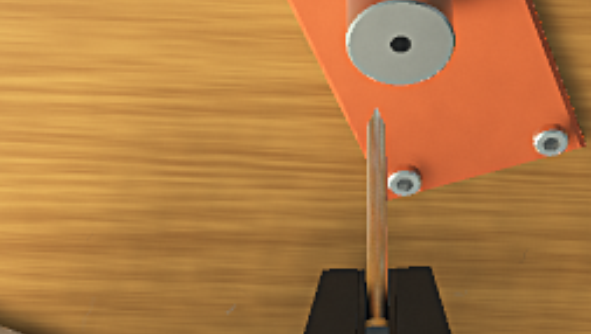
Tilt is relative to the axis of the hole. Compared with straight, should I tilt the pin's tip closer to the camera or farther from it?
Closer to the camera.
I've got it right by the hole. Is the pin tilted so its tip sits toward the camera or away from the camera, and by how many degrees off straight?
Tip away from the camera, 4.4°
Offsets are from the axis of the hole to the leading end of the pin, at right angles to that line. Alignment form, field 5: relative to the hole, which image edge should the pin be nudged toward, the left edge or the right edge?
Right edge
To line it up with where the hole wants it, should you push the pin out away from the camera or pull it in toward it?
Pull in
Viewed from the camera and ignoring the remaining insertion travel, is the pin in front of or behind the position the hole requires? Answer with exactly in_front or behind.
behind
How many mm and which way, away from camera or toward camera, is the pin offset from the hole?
3.5 mm away from the camera.
